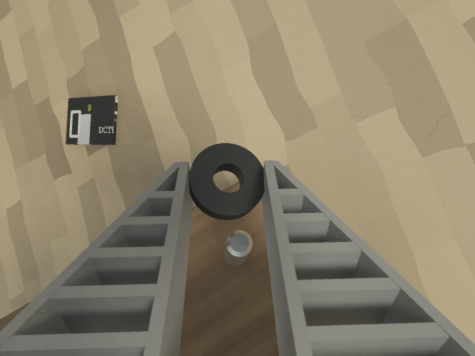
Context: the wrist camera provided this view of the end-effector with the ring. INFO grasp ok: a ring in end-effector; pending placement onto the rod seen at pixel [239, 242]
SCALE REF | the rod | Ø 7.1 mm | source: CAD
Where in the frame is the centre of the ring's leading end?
(225, 184)
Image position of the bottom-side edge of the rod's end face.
(239, 252)
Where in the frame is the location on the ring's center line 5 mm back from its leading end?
(228, 177)
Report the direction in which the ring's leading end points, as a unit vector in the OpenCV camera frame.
[-0.20, 0.36, 0.91]
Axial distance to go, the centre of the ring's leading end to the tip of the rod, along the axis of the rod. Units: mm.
Unclear from nearly end-on: probably 0 to 11 mm. A look from the side would settle it.
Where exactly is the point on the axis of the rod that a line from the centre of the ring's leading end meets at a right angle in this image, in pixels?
(240, 239)
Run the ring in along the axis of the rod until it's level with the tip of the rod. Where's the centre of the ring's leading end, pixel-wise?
(224, 190)
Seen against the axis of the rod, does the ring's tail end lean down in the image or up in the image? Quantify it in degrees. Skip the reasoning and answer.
up, 2 degrees
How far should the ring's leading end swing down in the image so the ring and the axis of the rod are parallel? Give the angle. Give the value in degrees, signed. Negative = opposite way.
-2
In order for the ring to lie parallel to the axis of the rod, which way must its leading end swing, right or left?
right
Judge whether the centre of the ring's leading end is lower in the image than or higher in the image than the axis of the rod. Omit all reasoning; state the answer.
higher
